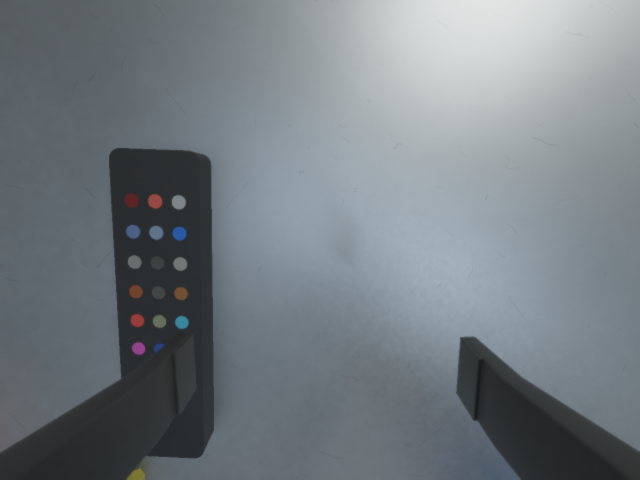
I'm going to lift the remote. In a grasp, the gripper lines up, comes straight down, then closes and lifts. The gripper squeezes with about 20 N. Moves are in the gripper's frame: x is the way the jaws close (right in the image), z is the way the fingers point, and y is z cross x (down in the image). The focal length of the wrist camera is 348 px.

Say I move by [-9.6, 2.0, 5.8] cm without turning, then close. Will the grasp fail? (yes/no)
yes

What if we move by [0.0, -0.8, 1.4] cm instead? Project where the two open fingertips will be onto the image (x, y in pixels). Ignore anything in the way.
[208, 320] and [444, 323]

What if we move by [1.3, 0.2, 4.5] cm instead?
[259, 316] and [450, 318]
